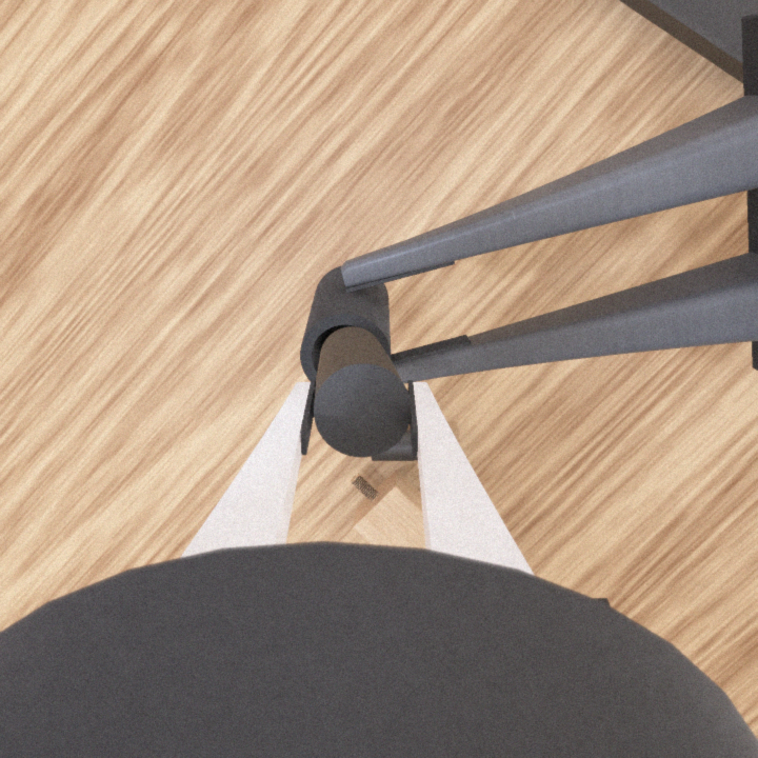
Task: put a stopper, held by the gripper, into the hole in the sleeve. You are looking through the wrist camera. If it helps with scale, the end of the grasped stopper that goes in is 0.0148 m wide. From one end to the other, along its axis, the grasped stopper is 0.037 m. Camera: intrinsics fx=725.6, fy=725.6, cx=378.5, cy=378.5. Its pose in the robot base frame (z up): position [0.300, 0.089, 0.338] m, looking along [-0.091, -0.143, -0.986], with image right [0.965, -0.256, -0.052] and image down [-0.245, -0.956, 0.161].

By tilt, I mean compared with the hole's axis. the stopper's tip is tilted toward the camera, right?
no
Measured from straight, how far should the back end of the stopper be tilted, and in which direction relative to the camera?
10°, away from the camera
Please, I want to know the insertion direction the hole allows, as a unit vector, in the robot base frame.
[0.02, 0.26, -0.96]
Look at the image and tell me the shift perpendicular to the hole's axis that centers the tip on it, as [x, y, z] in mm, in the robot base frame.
[-3.3, -4.4, -1.3]
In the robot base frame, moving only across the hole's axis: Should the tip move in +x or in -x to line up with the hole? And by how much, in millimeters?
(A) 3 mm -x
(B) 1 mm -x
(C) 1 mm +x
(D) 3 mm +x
A
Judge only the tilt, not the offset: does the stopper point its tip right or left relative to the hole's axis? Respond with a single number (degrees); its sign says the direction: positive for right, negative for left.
-4
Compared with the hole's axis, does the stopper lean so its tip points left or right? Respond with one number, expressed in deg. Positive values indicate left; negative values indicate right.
4
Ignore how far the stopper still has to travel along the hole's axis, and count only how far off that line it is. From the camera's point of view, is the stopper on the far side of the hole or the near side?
The near side
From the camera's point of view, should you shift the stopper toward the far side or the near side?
The far side
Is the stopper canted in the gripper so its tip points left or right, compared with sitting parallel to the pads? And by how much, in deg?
left, 5°
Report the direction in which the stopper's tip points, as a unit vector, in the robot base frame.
[-0.11, 0.13, -0.99]
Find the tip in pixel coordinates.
(351, 357)
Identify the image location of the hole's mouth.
(345, 356)
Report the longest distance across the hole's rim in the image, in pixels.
68 px
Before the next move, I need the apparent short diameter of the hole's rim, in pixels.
62 px
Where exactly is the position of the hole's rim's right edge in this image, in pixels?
(379, 360)
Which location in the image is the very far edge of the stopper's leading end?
(349, 388)
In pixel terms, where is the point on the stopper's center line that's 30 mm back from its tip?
(360, 399)
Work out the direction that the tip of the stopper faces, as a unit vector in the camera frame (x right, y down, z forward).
[-0.08, -0.26, 0.96]
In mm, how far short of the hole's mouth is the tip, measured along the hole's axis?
13 mm
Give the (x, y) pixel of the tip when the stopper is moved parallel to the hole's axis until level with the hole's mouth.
(353, 335)
